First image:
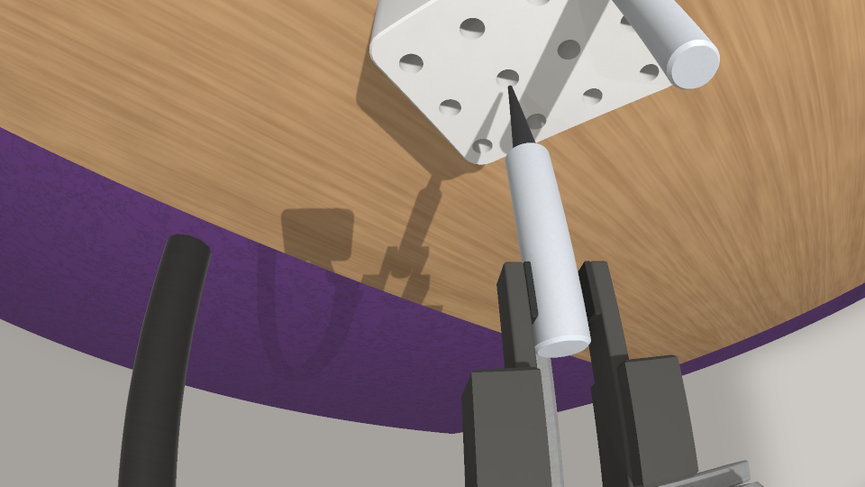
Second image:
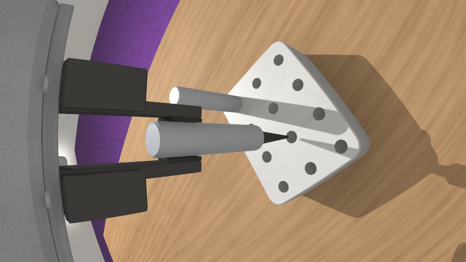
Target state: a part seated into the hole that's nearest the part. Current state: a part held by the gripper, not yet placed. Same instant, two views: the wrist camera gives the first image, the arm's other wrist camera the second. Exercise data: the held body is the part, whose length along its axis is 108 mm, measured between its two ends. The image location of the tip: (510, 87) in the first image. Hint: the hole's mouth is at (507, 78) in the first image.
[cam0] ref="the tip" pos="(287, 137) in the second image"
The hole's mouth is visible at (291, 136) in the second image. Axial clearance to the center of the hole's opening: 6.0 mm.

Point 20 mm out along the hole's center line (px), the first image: (515, 108)
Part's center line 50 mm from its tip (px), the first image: (531, 178)
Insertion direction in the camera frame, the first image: [-0.02, -0.84, 0.55]
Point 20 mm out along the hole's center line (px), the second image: (277, 137)
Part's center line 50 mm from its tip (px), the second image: (244, 138)
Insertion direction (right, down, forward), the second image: [0.68, 0.01, 0.73]
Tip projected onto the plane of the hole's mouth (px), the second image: (291, 136)
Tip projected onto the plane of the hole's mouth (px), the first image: (507, 78)
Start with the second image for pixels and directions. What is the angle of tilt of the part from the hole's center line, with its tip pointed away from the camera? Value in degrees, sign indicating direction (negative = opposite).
0
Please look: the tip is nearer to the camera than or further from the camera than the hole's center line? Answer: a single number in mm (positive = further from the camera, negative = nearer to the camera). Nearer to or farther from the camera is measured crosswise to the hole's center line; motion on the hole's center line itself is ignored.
0.1
